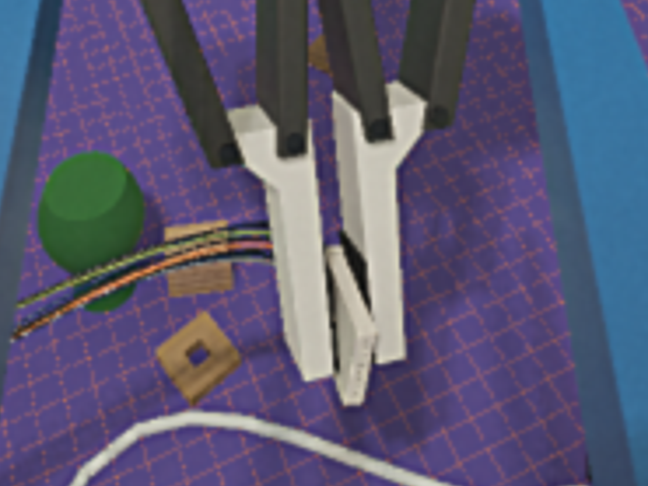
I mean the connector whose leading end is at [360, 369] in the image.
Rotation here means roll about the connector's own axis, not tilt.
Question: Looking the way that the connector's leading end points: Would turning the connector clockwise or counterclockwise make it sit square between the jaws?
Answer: Clockwise
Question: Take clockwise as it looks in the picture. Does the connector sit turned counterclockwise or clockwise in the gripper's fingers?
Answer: Clockwise
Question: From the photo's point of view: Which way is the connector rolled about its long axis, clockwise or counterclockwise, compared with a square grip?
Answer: Clockwise
